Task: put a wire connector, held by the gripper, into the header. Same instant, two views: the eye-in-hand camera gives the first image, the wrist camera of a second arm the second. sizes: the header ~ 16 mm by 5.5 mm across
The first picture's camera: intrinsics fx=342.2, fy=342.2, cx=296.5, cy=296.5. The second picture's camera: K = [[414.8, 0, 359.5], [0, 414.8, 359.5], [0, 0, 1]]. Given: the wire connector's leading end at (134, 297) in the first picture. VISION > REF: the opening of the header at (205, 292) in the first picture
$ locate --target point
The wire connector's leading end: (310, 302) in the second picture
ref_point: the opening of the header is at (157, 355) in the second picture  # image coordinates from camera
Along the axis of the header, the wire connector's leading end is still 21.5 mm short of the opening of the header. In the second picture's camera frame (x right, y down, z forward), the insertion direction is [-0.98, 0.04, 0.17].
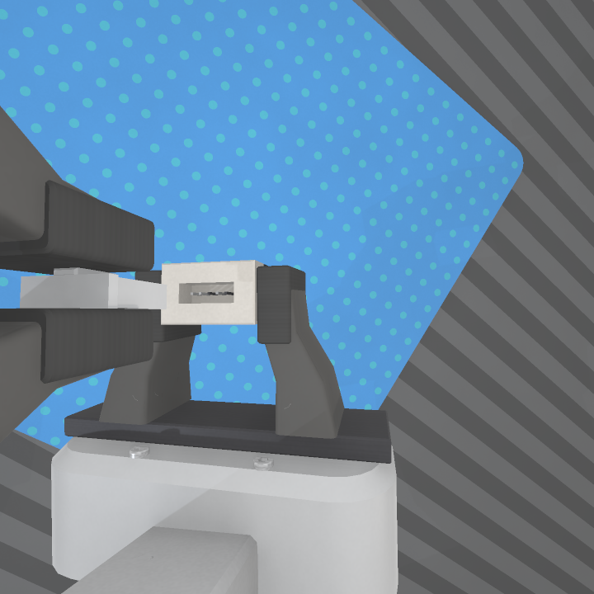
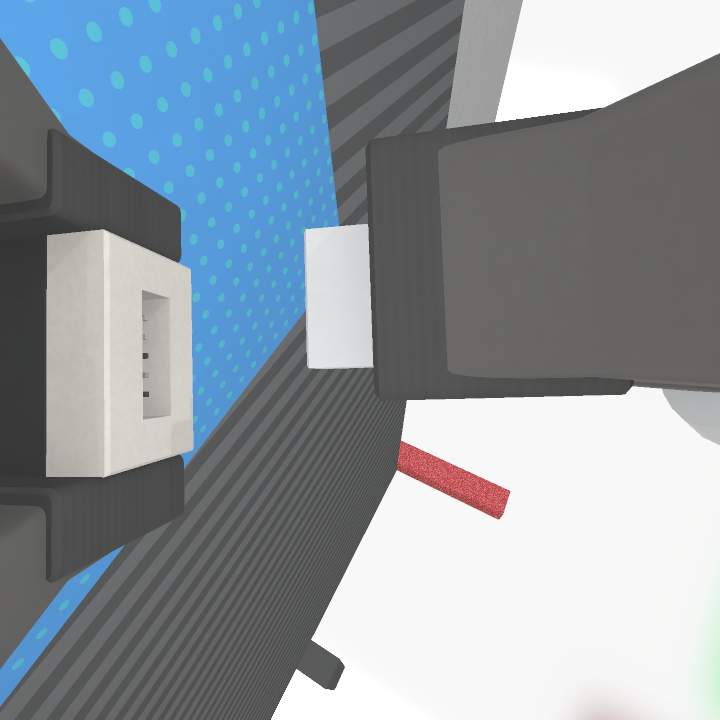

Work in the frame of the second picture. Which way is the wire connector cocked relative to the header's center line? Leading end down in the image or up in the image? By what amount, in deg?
0°
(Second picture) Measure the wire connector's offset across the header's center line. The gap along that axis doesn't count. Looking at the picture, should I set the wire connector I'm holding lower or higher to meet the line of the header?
lower
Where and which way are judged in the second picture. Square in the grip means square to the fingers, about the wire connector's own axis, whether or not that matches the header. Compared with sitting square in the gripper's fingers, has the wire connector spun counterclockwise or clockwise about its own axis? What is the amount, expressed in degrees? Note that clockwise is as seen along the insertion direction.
0°
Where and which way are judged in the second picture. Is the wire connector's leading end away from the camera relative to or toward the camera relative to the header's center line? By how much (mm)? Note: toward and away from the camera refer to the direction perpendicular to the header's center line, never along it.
Toward, 1 mm
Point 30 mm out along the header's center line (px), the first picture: (127, 283)
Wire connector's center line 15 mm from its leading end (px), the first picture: (73, 292)
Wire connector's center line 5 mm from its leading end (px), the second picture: (353, 299)
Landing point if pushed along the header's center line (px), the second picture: (145, 313)
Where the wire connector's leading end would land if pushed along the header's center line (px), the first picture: (188, 301)
